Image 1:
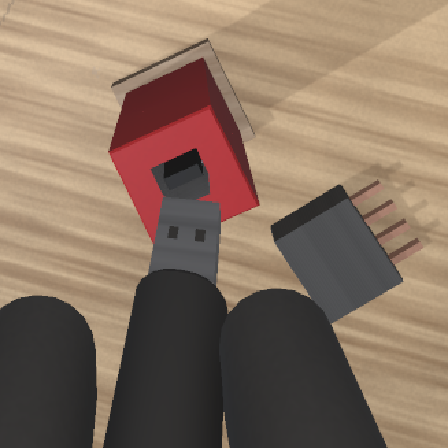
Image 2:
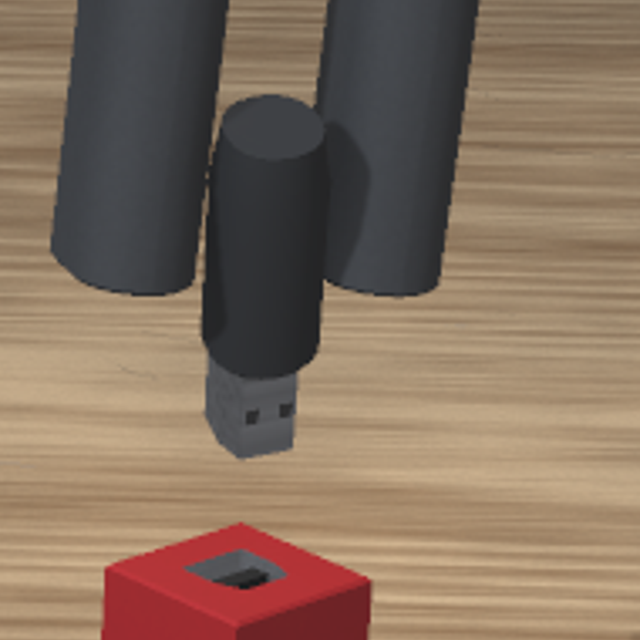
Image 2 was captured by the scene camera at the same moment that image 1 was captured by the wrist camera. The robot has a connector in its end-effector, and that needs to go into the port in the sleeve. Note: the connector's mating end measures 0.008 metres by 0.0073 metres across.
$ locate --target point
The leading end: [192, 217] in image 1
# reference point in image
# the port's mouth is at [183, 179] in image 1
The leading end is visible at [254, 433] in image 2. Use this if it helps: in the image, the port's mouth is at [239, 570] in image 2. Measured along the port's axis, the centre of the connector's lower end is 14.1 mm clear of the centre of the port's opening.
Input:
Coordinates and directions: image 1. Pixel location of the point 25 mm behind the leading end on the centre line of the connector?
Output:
[165, 429]
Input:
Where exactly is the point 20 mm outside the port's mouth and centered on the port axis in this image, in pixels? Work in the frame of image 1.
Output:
[184, 254]
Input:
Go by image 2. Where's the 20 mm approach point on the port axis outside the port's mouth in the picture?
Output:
[251, 384]
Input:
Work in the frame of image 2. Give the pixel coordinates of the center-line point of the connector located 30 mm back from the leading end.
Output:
[268, 199]
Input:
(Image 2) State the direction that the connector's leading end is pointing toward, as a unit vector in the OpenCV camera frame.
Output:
[0.01, 0.77, 0.64]
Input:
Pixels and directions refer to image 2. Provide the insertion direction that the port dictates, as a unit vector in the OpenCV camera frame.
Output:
[-0.03, 0.95, 0.32]
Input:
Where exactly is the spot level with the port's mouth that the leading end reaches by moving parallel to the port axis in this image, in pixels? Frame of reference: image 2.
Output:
[245, 563]
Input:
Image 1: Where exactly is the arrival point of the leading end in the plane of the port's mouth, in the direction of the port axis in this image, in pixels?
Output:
[190, 170]
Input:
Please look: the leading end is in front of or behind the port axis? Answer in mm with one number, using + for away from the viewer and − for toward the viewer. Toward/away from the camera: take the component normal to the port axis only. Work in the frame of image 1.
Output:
-1.6
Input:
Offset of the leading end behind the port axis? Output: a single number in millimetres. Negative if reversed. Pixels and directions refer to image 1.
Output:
-1.6
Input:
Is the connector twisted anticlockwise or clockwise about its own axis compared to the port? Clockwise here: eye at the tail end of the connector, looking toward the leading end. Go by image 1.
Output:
Clockwise
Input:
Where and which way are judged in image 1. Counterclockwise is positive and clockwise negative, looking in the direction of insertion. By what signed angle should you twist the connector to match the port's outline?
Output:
+25°
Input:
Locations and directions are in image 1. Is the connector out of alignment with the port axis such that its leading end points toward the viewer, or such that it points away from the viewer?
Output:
Toward
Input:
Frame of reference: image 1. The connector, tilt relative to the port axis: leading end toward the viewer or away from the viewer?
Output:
Toward
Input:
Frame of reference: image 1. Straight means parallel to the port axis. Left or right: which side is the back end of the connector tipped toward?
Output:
Left
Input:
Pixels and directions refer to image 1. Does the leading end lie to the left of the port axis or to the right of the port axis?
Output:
Right
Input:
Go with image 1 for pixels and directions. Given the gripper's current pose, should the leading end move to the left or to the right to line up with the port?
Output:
Left
